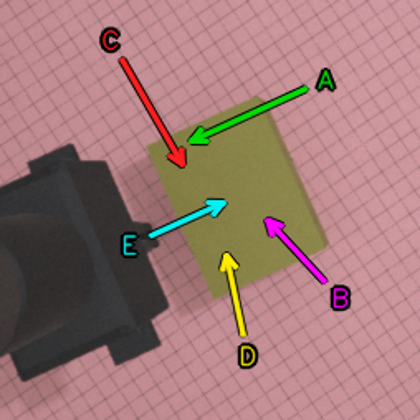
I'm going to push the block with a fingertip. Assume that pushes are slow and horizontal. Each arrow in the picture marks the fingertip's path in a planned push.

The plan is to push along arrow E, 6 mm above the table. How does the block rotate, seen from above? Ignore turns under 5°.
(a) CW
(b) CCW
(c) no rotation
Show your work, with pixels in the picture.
The push goes from (151, 235) to (222, 203).
In the picture, it goes mostly right.
The center of mass is at (240, 196). Projected to the push's height, it's at (244, 195).
The push's line passes through the center of mass.
Pushing right, through the center of mass, slides it with almost no turn.
Answer: c
